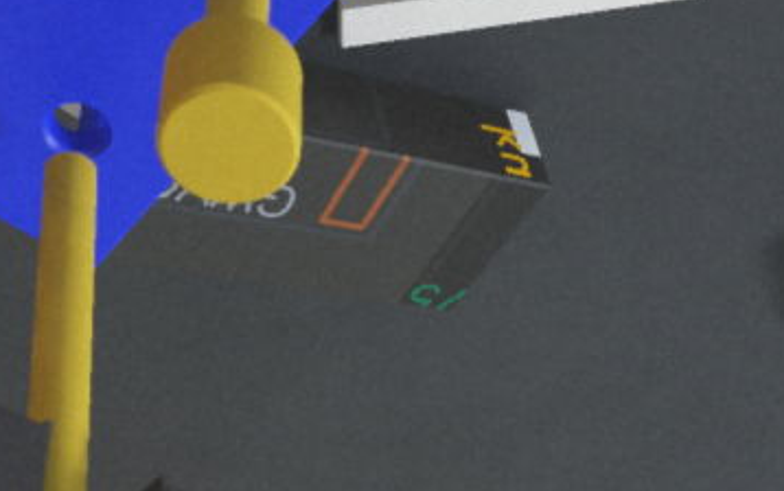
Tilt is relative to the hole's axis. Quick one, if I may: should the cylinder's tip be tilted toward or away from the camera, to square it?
Away
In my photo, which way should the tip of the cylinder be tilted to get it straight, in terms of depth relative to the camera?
Away from the camera
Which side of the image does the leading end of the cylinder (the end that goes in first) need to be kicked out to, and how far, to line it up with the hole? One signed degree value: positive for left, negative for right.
-5°
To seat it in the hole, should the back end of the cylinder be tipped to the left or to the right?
left
